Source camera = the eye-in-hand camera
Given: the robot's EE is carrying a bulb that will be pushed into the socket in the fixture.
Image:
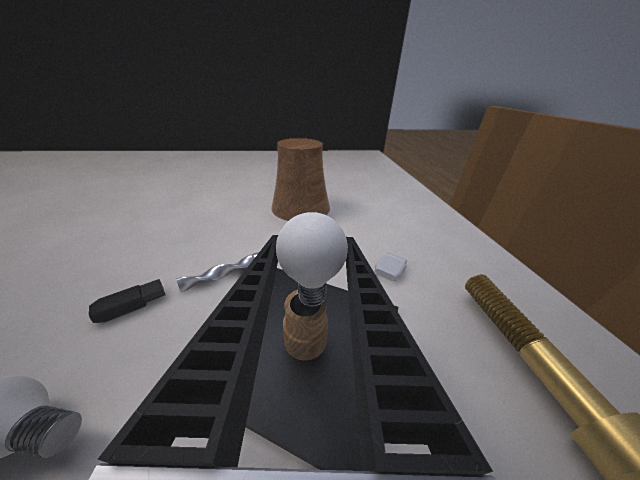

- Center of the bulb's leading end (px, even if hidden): [312, 295]
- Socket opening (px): [305, 303]
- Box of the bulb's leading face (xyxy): [299, 285, 325, 306]
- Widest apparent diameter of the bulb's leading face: 25 px
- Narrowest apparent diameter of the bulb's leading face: 20 px
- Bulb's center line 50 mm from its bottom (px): [311, 229]
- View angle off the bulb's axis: 38°
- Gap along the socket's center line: 2.9 mm
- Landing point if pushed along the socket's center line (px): [312, 299]
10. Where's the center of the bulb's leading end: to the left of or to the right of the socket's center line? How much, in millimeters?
Right, 4.0 mm
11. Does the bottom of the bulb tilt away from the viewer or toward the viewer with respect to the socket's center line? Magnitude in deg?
Away, 4°
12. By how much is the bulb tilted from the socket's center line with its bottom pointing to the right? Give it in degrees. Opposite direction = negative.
1
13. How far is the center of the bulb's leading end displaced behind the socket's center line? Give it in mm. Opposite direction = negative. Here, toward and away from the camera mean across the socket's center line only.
3.5
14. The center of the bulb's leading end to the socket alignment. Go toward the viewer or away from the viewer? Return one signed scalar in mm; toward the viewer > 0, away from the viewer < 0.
3.5
